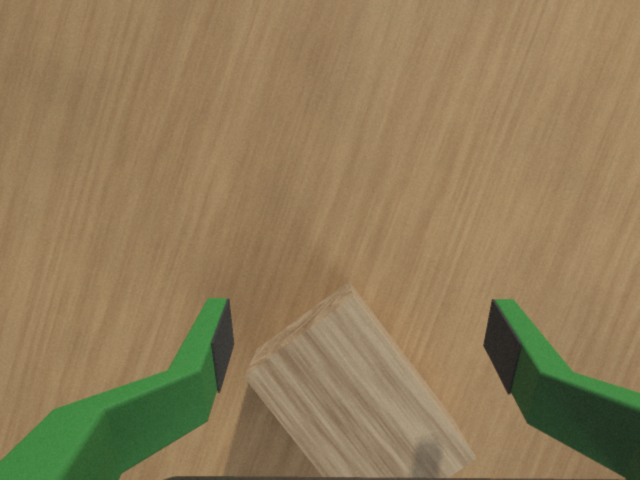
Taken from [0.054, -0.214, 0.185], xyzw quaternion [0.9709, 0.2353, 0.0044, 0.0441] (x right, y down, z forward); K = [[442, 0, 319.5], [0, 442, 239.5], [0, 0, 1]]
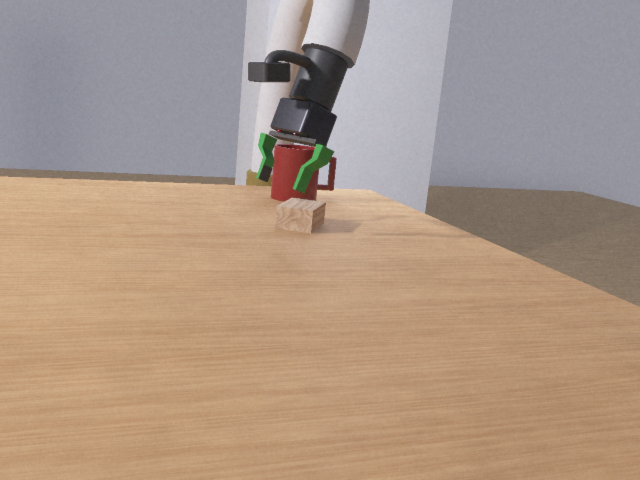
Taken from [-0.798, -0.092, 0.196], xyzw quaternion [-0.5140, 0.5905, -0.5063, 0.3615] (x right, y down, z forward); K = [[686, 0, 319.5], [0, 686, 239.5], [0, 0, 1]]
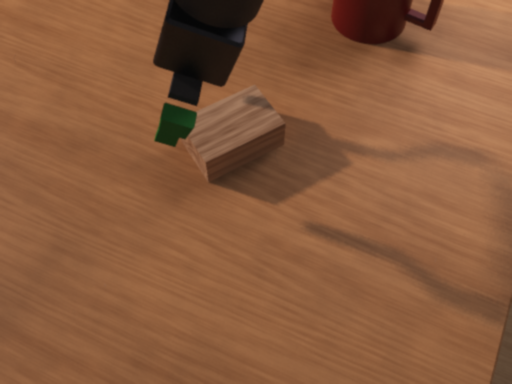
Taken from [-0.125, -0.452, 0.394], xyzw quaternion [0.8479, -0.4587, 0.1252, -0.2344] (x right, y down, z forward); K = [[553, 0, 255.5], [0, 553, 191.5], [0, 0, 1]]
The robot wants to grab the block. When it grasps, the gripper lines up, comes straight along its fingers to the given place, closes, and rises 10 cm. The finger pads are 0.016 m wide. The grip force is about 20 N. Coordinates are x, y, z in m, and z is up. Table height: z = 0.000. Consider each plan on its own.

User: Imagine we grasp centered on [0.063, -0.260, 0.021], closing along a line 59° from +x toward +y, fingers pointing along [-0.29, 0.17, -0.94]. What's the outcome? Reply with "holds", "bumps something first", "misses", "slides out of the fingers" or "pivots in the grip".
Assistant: holds

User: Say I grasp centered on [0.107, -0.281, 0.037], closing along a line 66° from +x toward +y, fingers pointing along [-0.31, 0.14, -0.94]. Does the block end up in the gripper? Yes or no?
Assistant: No

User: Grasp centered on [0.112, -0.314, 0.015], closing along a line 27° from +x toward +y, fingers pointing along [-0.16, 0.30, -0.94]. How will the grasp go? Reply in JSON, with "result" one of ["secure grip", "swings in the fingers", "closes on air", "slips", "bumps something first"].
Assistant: {"result": "slips"}

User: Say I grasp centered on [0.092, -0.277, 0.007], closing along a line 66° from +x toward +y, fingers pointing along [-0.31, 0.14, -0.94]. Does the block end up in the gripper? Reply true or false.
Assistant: true

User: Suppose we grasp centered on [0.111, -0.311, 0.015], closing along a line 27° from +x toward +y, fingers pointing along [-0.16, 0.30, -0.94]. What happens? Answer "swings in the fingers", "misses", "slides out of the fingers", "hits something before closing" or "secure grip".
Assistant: slides out of the fingers

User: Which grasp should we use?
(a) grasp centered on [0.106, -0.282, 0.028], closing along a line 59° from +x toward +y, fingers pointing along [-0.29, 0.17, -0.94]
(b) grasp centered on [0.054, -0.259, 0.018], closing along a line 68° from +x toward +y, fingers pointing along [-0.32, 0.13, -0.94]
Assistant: (a)

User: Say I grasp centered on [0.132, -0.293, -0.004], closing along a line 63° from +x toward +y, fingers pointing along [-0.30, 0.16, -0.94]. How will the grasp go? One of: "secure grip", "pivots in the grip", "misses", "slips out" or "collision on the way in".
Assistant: collision on the way in

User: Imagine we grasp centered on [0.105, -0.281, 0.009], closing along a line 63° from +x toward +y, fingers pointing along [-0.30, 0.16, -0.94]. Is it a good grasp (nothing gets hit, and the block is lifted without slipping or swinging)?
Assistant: Yes.

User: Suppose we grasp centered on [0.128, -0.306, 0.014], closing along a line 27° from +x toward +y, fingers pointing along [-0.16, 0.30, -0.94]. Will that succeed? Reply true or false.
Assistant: false

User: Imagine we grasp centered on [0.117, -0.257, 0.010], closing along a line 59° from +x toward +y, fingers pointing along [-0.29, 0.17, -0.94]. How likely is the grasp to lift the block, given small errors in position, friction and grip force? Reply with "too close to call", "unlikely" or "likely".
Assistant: unlikely

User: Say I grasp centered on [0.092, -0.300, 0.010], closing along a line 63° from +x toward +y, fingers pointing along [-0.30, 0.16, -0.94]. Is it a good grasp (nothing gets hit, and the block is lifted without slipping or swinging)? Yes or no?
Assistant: No

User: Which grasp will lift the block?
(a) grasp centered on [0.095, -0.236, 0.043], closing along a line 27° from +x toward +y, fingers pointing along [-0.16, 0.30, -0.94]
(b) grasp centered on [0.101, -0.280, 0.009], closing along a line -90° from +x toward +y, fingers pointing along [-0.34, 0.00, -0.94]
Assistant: (b)
